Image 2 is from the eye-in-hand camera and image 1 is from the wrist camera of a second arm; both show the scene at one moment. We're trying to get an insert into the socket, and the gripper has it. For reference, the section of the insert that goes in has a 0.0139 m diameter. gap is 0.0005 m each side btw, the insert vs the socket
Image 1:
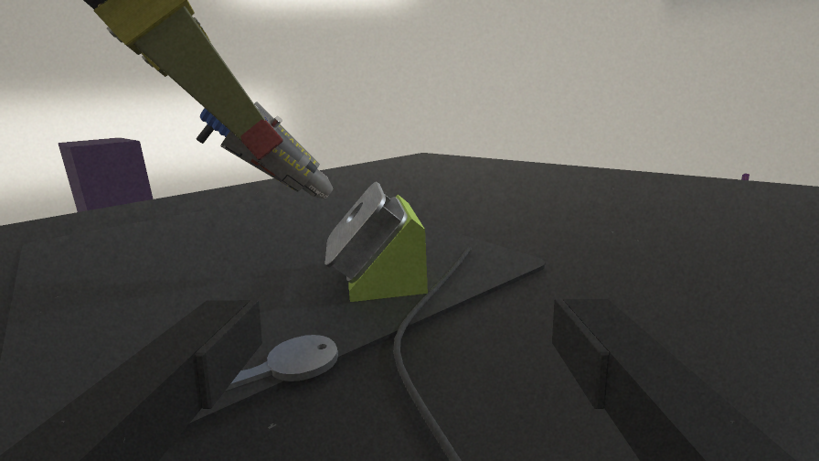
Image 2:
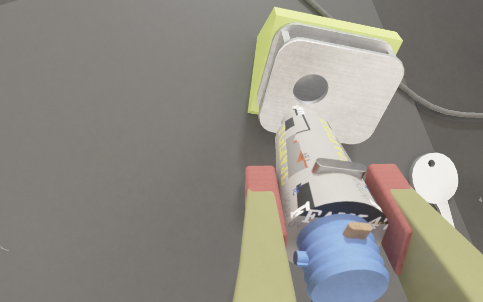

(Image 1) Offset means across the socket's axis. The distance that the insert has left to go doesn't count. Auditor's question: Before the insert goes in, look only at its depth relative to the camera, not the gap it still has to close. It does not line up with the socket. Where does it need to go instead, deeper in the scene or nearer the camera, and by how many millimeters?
Nearer the camera, 8.3 mm

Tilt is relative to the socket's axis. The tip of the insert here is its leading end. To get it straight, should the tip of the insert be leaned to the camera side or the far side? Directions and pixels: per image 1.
Lean it 2.5° to the camera side.

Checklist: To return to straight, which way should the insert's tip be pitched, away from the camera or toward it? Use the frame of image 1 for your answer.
The tip should be pitched 2.5° toward the camera.
